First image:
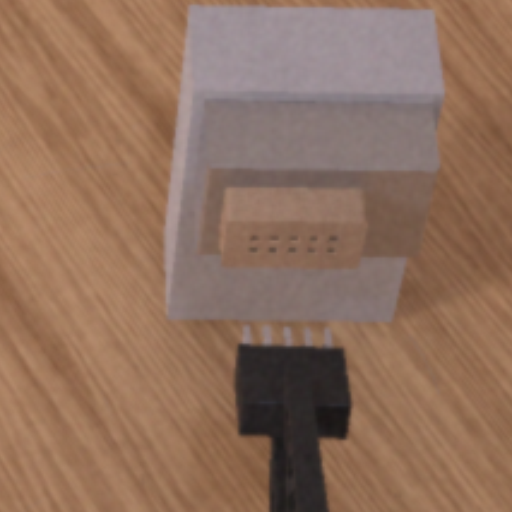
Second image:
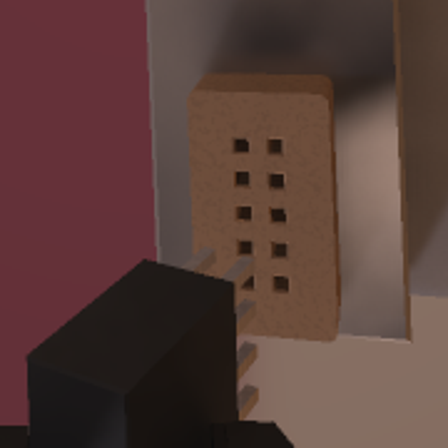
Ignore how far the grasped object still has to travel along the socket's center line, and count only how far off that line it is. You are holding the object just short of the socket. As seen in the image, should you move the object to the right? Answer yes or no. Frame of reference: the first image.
Yes
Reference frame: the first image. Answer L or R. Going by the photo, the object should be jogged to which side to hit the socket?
R
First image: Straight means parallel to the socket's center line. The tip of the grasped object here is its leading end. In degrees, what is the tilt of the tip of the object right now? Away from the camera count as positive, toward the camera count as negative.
+17°
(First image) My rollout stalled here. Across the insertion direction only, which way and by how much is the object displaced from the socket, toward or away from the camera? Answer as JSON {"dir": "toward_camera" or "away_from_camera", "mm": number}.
{"dir": "toward_camera", "mm": 1}
